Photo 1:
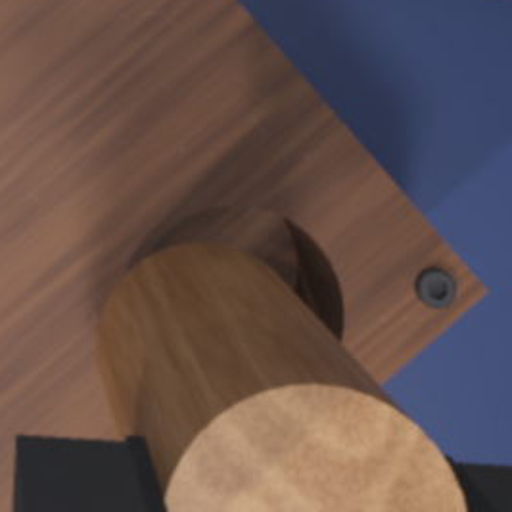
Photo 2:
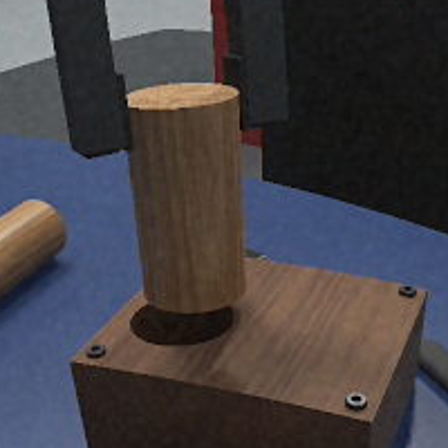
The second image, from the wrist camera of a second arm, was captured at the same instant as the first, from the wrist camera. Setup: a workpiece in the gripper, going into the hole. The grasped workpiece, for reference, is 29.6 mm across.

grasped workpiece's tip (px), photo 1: (202, 351)
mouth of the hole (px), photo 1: (237, 313)
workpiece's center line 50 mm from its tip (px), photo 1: (292, 505)
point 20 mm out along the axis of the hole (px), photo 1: (270, 357)
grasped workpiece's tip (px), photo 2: (195, 288)
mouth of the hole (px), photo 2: (181, 319)
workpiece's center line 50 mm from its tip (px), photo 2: (181, 125)
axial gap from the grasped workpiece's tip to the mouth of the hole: 7 mm
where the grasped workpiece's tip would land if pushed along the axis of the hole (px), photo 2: (196, 308)
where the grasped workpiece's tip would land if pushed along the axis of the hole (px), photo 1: (193, 336)

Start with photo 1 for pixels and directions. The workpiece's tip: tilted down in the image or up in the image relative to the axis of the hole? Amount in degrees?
0.0°

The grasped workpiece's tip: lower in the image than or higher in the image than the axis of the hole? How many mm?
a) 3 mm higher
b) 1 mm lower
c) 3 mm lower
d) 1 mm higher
c

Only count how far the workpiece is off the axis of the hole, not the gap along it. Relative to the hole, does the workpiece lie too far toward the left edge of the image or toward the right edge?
It lies too far toward the left edge.

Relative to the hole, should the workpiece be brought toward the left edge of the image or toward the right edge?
It should be brought toward the right edge.

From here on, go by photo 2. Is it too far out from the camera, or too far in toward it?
Too far out from the camera, 5 mm.

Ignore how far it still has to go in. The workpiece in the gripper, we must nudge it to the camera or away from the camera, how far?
To the camera, 5 mm.
